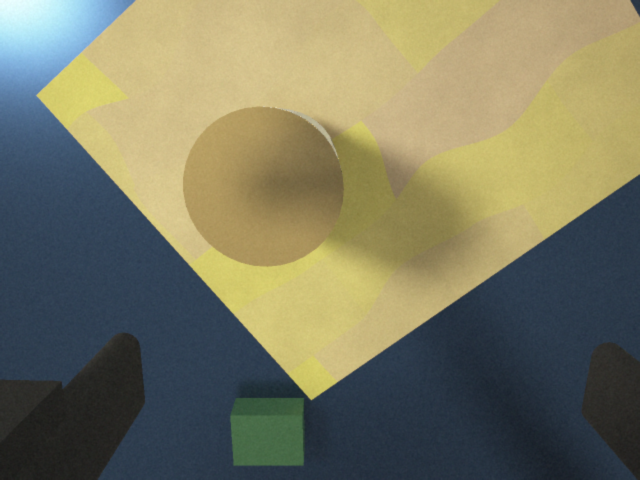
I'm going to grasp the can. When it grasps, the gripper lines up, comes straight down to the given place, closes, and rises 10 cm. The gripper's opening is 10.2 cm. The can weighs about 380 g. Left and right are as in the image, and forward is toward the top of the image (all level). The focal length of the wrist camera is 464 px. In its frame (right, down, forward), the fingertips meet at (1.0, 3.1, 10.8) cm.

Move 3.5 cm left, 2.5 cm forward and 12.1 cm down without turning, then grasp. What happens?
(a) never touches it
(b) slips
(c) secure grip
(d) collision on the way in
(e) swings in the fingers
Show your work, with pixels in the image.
Open fingertips: (163, 185) and (379, 189)
Their height above the table: 10.4 cm
Way in: clear.
The fingers overlap it by 0.6 cm from their tips.
Width at the pads: 7.3 cm
Once gripped, the pads press on it head-on.
Weight: about 380 g
Center of mass: (275, 175), 0.1 cm horizontally from the middle of where it's gripped
The pads can hold that.
Answer: c
